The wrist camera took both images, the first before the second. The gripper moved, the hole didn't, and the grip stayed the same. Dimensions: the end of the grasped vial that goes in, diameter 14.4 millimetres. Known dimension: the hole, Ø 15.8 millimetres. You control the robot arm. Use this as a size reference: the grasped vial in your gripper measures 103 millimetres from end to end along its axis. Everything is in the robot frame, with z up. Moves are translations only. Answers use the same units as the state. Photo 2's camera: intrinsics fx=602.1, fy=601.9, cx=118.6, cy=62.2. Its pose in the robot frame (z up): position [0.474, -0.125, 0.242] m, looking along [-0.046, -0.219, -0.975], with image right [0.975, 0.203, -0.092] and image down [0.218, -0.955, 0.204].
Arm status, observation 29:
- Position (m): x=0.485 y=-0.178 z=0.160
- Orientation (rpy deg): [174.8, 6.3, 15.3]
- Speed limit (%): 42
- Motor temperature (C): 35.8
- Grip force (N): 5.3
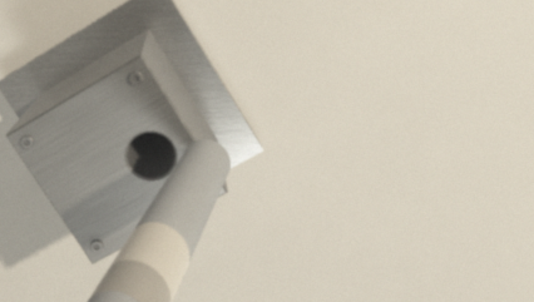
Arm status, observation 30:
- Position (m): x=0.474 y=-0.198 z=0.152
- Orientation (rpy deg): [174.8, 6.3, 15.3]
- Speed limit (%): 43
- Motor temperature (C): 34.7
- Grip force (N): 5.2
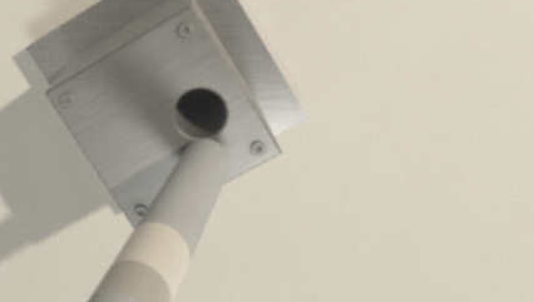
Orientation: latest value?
[174.8, 6.3, 15.3]
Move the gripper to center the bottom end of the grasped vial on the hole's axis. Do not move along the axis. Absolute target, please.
x=0.469 y=-0.185 z=0.152
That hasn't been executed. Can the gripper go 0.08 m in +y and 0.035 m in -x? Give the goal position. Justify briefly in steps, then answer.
Now at x=0.474 y=-0.198 z=0.152
Move by x=-0.035 y=0.080 z=0.000
x: 0.474 - 0.035 = 0.439
y: -0.198 + 0.080 = -0.118
z: 0.152 + 0.000 = 0.152
So: x=0.439 y=-0.118 z=0.152
